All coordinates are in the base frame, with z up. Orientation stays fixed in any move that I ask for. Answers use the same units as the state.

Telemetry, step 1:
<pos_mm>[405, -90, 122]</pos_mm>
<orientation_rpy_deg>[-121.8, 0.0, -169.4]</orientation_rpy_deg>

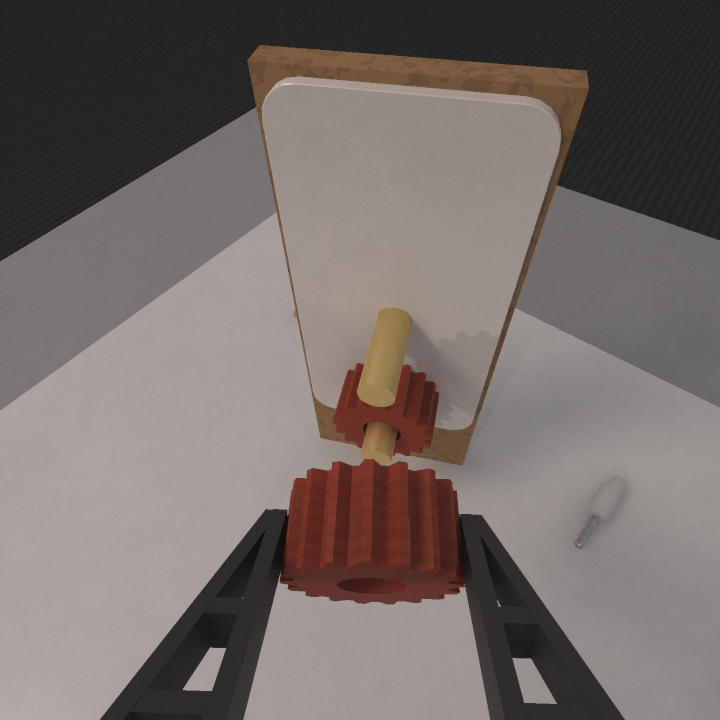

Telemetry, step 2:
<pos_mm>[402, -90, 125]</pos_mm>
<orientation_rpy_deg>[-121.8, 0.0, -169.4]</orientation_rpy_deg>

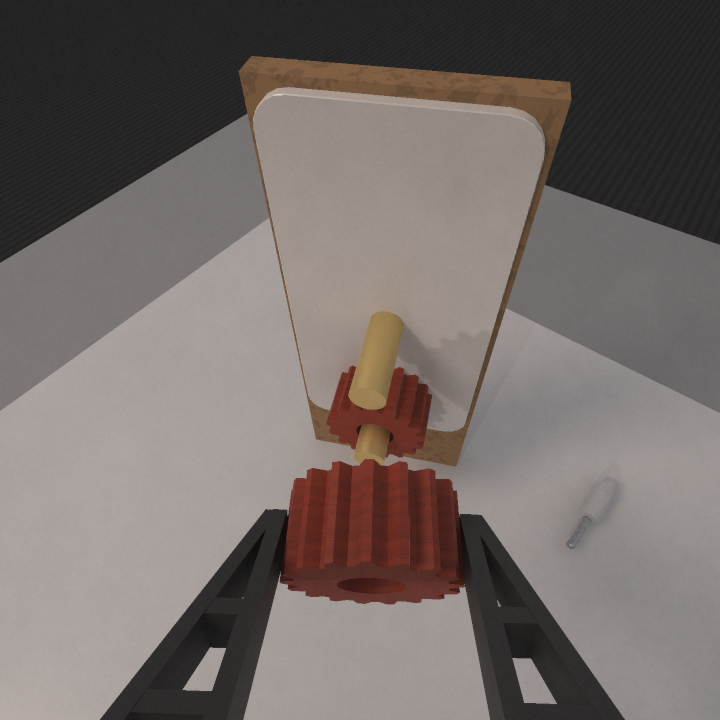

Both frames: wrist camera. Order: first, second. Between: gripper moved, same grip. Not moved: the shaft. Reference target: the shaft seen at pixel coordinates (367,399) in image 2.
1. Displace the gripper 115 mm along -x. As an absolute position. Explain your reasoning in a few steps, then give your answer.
Now at [402, -90, 125]
Move by [-115, 0, 0]
x: 402 - 115 = 287
y: -90 + 0 = -90
z: 125 + 0 = 125
Final answer: [287, -90, 125]
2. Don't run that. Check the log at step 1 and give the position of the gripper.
[405, -90, 122]
